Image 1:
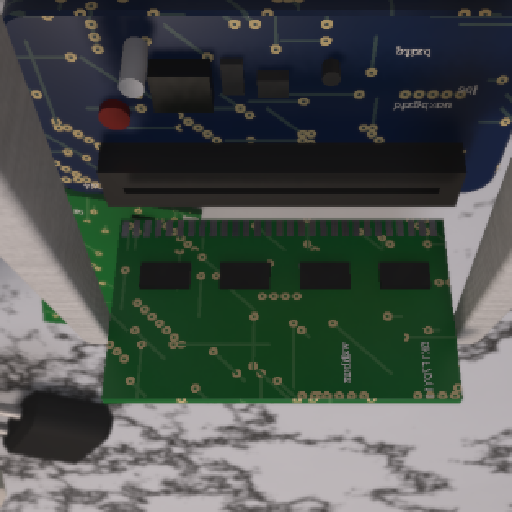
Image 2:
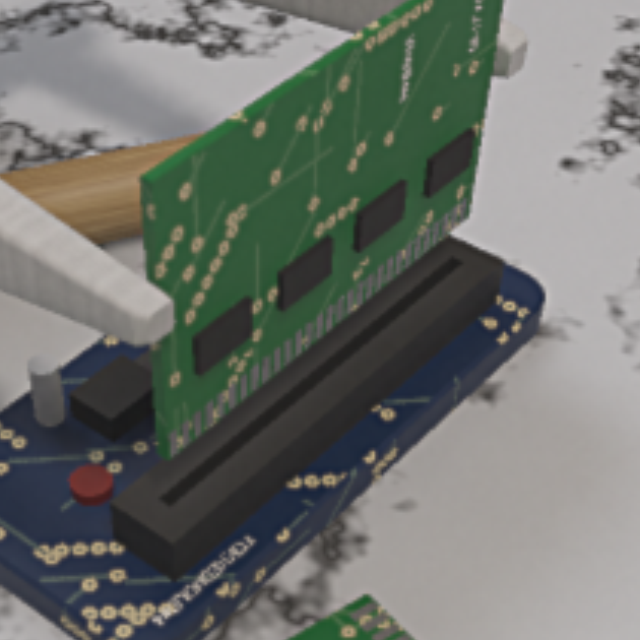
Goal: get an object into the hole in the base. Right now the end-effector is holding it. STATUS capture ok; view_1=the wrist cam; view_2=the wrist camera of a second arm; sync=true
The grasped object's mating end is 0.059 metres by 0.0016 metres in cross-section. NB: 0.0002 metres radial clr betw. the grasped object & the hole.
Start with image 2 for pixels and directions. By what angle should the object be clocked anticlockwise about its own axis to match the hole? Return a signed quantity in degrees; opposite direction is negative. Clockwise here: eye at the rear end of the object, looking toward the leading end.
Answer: 0
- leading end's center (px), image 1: [281, 221]
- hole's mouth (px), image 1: [281, 190]
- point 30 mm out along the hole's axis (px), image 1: [281, 331]
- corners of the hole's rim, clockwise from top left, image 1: [125, 187], [437, 187], [435, 194], [127, 194]
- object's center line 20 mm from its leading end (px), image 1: [282, 316]
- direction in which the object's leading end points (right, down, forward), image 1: [0.00, -0.91, 0.42]
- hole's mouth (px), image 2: [322, 371]
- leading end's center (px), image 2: [325, 327]
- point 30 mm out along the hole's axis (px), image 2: [335, 161]
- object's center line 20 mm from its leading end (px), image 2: [335, 185]
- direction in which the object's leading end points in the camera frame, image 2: [0.03, 0.62, 0.78]
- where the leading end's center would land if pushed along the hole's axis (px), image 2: [323, 371]
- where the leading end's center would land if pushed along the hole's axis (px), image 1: [282, 190]
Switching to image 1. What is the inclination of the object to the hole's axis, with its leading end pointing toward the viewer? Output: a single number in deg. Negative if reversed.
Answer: 0
